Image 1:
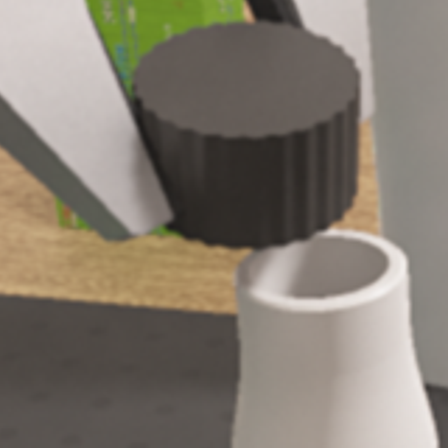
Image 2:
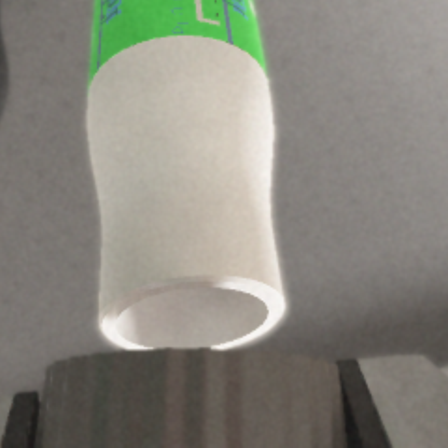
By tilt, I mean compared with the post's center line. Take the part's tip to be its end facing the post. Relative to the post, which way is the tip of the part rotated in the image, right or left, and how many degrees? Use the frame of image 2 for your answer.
Right, 5 degrees

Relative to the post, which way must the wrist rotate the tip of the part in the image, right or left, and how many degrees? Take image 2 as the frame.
Left, 5 degrees

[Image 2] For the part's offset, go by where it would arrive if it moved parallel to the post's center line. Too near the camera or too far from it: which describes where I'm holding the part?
Too near the camera.

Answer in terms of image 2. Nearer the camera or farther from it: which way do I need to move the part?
Farther from it.

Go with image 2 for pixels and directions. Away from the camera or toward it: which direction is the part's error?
Toward the camera.

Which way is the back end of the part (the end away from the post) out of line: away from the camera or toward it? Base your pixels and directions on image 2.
Away from the camera

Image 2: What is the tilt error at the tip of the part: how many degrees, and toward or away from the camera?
10° toward the camera

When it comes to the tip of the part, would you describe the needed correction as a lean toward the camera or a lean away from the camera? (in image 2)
Away
